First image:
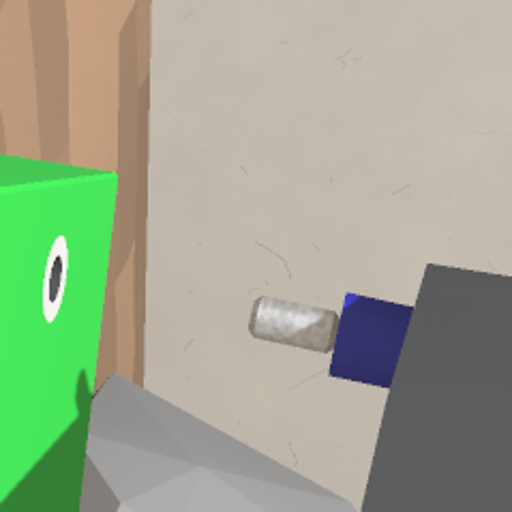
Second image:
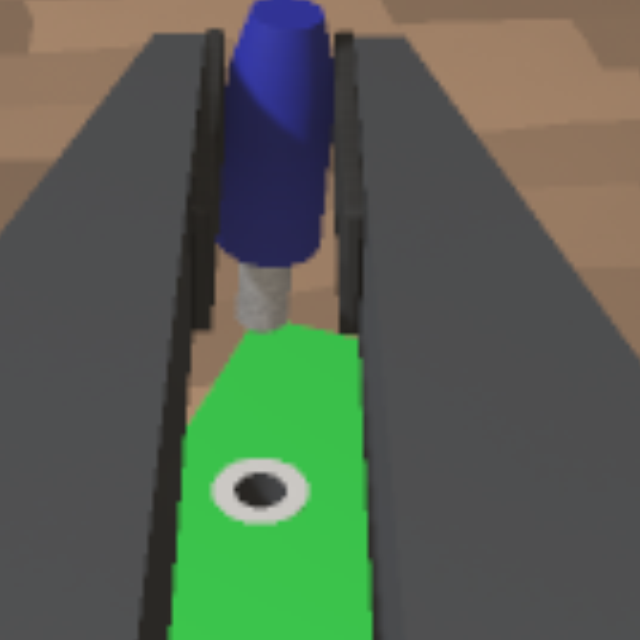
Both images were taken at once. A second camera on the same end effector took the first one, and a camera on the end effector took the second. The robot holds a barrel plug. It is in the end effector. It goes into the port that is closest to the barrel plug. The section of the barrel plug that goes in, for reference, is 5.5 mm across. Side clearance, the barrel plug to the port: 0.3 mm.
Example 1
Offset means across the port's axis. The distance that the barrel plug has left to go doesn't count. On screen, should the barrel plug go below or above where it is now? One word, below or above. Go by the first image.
above
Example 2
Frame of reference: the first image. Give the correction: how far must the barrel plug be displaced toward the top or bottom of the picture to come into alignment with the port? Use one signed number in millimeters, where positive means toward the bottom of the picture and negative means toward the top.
-1 mm
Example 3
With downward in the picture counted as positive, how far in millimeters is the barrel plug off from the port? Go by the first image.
+1 mm
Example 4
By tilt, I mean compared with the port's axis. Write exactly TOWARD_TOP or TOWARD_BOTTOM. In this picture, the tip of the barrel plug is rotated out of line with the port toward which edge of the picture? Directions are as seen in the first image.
TOWARD_TOP
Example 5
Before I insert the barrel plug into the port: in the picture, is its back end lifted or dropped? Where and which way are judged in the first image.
Dropped
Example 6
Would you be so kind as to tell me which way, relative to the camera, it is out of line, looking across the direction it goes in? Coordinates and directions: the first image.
Toward the camera
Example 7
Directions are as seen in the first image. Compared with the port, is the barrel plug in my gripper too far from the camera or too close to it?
It's too close to the camera.
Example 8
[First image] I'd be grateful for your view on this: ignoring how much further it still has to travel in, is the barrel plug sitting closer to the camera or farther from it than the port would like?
closer
